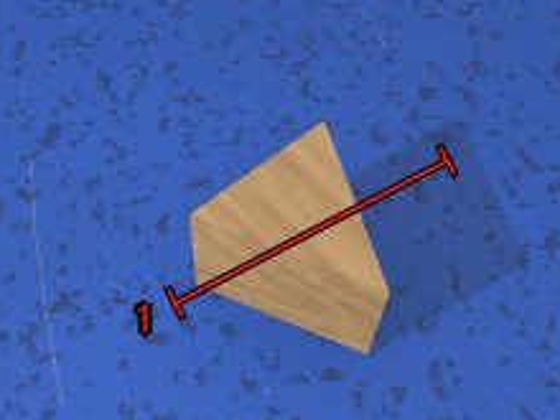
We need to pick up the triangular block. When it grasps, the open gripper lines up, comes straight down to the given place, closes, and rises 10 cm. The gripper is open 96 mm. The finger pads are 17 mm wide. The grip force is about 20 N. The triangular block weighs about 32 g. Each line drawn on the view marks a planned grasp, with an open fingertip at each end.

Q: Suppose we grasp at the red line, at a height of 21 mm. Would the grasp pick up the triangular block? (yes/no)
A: yes
